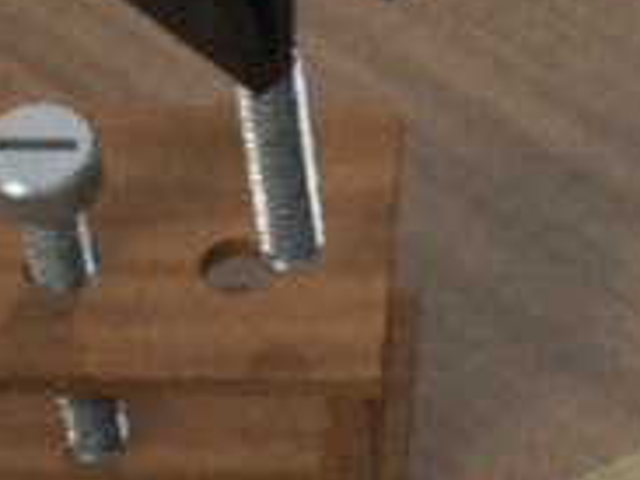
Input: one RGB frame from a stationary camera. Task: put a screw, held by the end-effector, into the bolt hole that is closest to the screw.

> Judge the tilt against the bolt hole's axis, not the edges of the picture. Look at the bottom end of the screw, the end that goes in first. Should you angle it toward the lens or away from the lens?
away
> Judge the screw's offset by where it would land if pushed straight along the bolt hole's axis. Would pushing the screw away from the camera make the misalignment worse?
No
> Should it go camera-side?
No.
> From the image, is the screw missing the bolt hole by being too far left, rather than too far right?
No
